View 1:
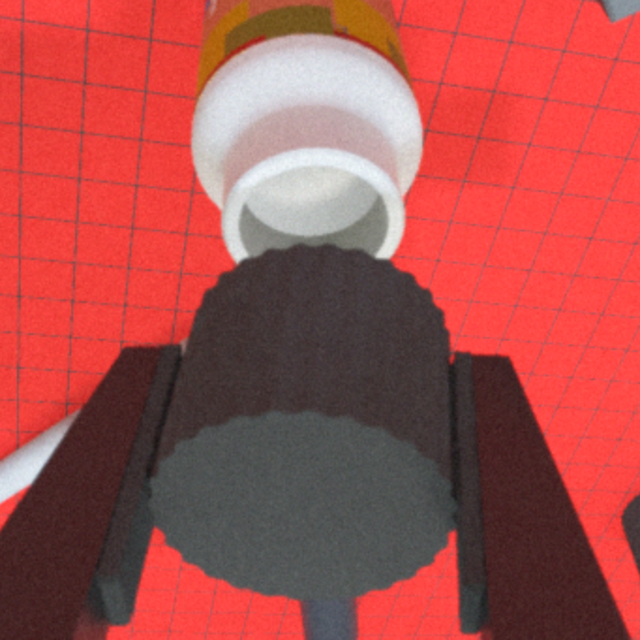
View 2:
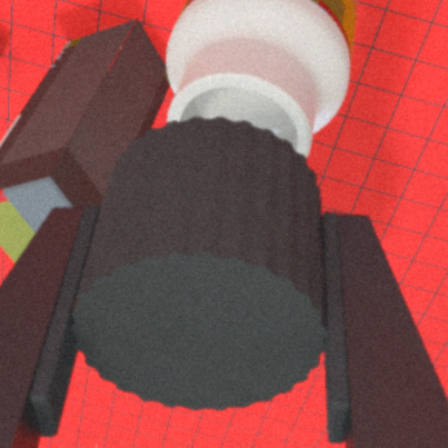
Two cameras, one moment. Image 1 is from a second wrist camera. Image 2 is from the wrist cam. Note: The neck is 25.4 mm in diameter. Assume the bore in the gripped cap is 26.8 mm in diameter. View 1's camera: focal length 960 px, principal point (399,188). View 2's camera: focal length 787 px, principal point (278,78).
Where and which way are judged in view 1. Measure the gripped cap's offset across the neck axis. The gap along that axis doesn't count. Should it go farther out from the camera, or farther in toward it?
Farther in toward the camera, 3 mm.
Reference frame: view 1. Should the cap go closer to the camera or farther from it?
Closer
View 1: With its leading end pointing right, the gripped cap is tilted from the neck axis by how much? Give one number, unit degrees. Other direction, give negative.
7
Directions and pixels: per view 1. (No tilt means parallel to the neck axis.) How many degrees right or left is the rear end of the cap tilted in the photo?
7° left.
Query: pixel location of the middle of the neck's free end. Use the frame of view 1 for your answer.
(314,226)
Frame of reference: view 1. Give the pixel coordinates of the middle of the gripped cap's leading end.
(322,342)
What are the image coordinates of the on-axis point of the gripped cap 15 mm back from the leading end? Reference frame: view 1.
(311,439)
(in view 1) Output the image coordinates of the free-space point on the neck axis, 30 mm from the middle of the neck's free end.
(326,392)
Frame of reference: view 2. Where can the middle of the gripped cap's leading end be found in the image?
(214,198)
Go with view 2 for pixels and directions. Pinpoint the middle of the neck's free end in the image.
(238,135)
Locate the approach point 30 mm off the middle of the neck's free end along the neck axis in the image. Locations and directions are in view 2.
(199,269)
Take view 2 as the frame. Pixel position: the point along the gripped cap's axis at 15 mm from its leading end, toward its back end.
(206,277)
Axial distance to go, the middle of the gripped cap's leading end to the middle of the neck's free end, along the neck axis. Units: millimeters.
19 mm
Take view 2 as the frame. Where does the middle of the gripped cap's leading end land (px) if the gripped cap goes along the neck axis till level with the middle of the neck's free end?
(238,120)
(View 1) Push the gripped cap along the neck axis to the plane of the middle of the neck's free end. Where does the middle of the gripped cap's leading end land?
(315,244)
